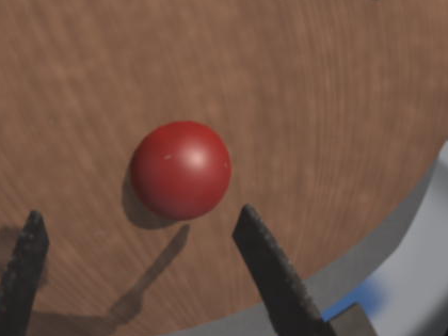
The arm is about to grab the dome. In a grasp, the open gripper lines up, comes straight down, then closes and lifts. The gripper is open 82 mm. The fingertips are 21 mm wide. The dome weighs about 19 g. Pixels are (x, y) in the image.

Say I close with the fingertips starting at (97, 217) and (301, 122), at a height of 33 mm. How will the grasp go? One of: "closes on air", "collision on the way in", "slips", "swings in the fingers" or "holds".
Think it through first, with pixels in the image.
Way in: clear.
Between the pads: nothing. They close 9 mm short of it.
Answer: closes on air
